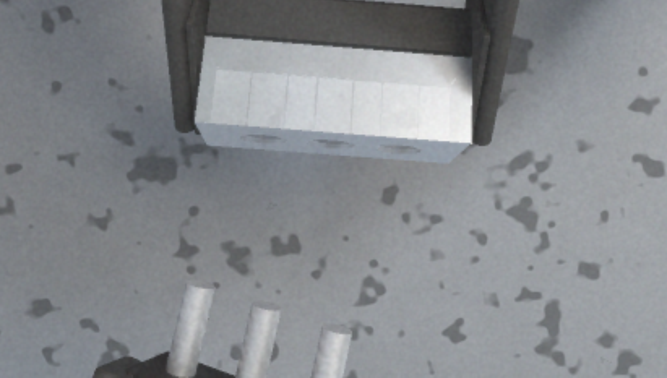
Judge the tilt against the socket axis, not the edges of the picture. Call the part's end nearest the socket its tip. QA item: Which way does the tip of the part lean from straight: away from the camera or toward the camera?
The tip leans 14° toward the camera.
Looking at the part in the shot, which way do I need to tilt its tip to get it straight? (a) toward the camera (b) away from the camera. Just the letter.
b
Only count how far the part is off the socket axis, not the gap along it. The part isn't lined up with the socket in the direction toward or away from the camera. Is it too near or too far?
Too near
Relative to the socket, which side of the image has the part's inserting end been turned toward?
Right
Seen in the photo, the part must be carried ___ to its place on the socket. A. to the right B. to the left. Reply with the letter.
A
